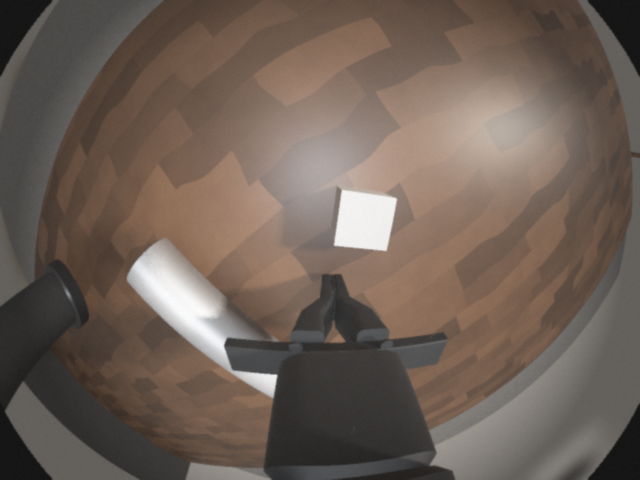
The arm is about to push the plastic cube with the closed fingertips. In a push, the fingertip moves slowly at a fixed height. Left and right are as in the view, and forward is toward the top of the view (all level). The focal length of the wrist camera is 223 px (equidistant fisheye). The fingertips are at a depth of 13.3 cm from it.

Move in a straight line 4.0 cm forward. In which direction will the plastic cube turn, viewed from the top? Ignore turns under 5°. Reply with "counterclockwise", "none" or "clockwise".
clockwise

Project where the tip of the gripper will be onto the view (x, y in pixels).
(332, 225)

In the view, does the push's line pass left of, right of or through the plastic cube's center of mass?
Left of it

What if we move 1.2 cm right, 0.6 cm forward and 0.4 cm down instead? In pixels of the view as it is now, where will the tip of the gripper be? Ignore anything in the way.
(349, 278)

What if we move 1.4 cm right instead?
(353, 289)

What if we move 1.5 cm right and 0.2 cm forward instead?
(355, 285)

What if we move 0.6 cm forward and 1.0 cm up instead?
(332, 290)

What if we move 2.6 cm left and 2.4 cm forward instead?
(285, 253)
